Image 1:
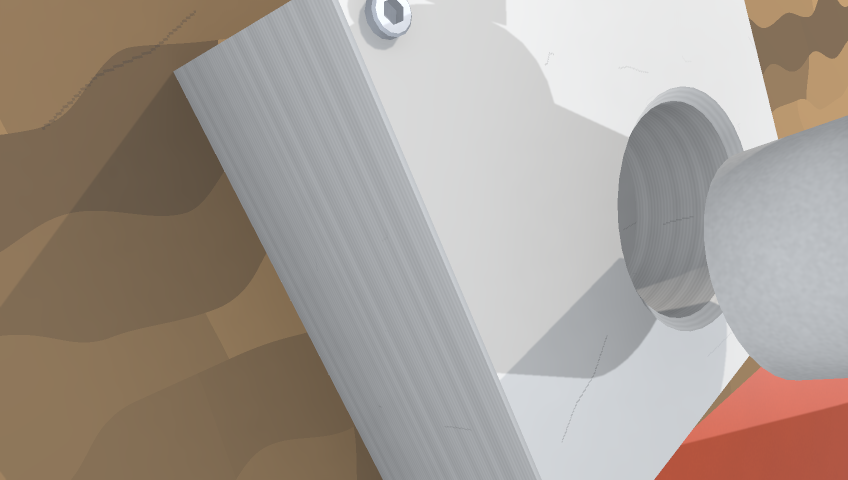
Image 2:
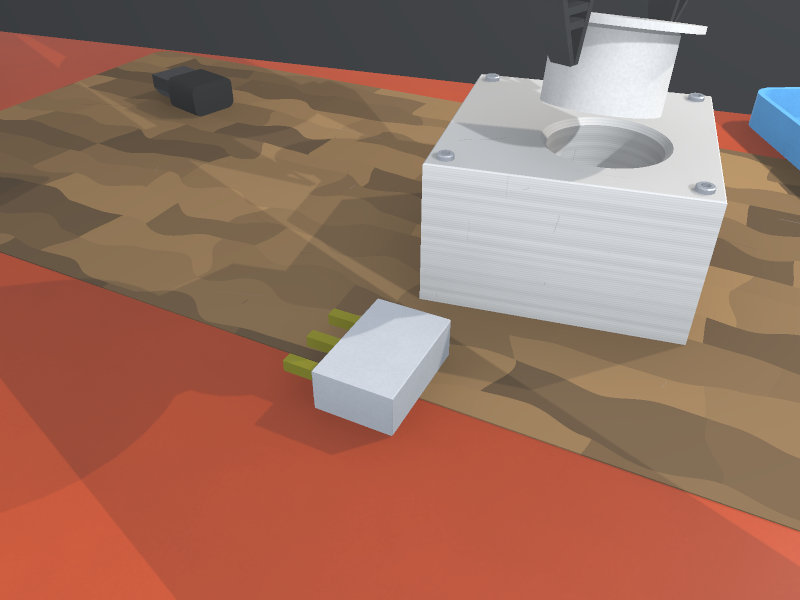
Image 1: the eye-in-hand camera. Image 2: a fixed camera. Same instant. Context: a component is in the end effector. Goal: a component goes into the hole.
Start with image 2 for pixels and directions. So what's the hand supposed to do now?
Swing the component's back end 2 degrees to the left and 13 degrees toward the viewer, pivoting on its leading end. Shift the component 3.5 mm to the right and 7.7 mm away from the viewer. Then slide it straight in.
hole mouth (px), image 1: x=692, y=209
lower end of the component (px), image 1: x=777, y=262
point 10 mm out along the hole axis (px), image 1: x=752, y=206
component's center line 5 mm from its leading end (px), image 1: x=810, y=255
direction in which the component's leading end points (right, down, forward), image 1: [-0.54, 0.21, 0.82]
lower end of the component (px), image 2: x=599, y=106
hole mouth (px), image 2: x=605, y=140
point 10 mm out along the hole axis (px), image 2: x=611, y=109
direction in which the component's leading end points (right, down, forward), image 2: [-0.10, 0.91, 0.40]
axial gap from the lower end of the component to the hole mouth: 13.3 mm
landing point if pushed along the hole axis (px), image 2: x=592, y=149
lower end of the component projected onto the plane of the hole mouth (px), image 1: x=694, y=260

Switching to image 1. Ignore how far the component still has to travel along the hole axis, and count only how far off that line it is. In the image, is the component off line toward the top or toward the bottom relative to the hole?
Toward the bottom

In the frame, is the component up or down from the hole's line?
It's down from the line in the frame.

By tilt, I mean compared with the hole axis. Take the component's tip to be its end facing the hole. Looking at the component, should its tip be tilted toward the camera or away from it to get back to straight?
toward
